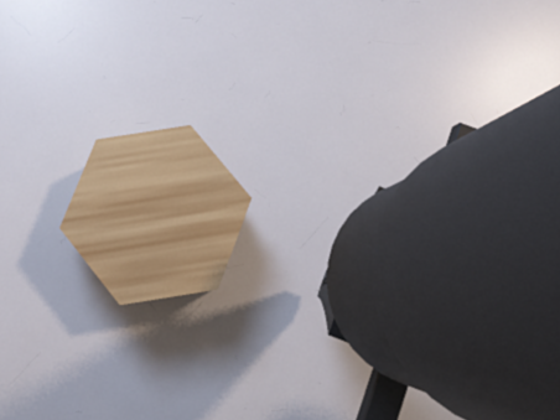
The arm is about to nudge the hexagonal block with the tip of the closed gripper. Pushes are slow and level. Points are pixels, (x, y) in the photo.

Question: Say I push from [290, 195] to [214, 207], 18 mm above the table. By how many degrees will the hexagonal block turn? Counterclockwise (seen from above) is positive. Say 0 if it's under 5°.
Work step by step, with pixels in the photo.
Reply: In the photo, it goes mostly left.
The center of mass is at [157, 217].
The push's line passes through the center of mass.
Pushing left, through the center of mass, slides it with almost no turn.
Answer: 0
